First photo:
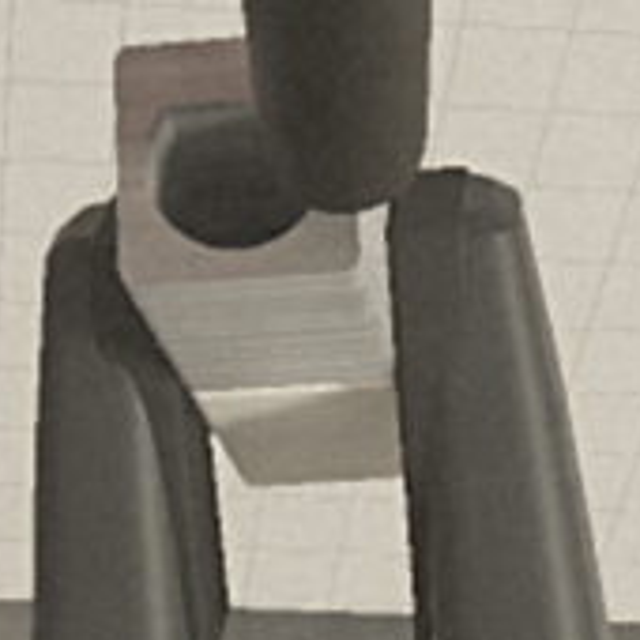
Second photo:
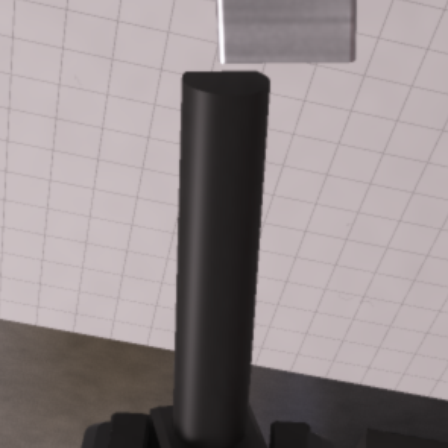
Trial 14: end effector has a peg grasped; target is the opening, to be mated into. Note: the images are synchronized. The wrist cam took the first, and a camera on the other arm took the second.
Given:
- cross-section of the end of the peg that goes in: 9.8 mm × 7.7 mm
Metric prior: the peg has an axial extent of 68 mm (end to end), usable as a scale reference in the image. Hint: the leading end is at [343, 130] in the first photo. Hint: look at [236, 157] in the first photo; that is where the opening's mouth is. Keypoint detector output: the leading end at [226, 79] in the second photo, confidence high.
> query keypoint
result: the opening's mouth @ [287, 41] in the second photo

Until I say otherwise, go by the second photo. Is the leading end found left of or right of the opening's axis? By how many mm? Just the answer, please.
left, 7 mm
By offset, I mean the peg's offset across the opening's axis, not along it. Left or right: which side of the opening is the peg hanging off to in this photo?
left
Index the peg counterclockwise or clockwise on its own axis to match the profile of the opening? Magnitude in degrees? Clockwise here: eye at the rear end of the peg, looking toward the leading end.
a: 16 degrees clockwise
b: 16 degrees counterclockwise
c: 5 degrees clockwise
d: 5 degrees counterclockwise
b
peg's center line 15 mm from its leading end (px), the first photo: [338, 31]
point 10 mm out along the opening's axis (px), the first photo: [211, 98]
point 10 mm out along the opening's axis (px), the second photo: [288, 129]
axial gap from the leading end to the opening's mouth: 4 mm
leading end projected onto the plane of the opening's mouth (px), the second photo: [224, 42]
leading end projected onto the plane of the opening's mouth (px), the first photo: [350, 154]
